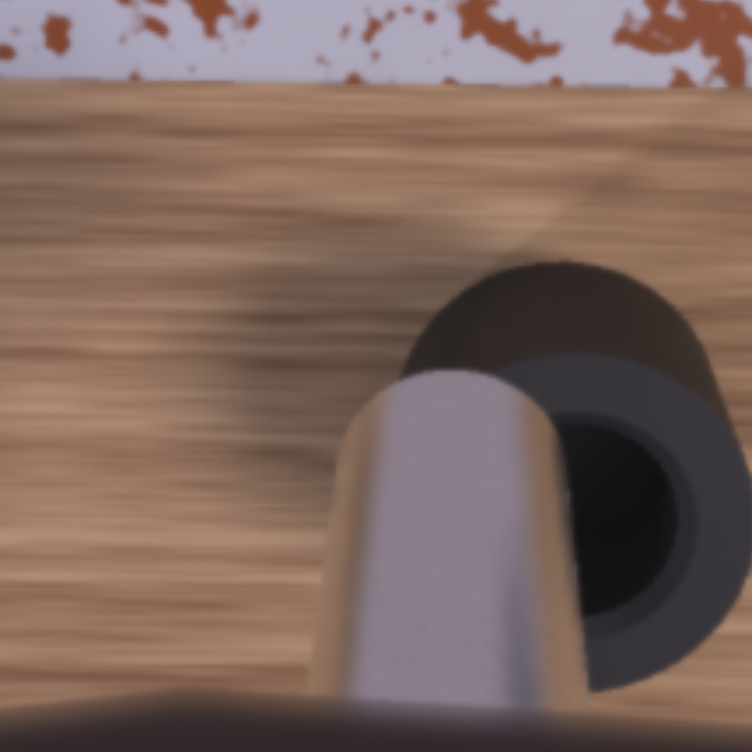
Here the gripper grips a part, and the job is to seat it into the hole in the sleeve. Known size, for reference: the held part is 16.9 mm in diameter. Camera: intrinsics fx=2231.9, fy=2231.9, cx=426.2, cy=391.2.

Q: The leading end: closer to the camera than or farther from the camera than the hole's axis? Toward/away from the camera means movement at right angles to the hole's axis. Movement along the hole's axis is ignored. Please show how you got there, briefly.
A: Leading end at x=451, y=477, hole at x=573, y=528
Gap along the axis ≈ 27.9 mm
Pushed straight in, it lands at x=449, y=358
Its miss has a component of 181.3 px closer to the camera
Scale that way ≈ 10.89 px/mm
Offset = 181.3 / 10.89 = 16.6 mm
Answer: Closer
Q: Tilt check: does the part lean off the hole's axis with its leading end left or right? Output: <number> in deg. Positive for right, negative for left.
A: 1
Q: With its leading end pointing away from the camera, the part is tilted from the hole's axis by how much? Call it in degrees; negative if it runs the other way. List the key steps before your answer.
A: If it were straight, the part would be seen about 21° from end-on
It's seen about 25° from end-on
Its tail end leans 25 - 21 = 4° farther from the camera, so its leading end points closer to the camera
Answer: -4
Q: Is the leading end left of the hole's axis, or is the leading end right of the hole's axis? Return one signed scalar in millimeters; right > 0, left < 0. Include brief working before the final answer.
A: Leading end at x=451, y=477, hole at x=573, y=528
Gap along the axis ≈ 27.9 mm
Pushed straight in, it lands at x=449, y=358
Its miss has a component of 107.9 px left
Scale that way ≈ 11.63 px/mm
Offset = 107.9 / 11.63 = 9.3 mm
Answer: -9.3
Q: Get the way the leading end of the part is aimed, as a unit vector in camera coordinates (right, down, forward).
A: [0.02, -0.38, 0.92]
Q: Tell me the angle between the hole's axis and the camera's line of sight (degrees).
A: 23
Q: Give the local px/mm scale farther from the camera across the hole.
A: 10.6
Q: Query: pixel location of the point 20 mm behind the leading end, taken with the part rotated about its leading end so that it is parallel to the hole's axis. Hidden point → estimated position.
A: x=453, y=589
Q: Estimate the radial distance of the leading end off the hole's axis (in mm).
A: 19.1
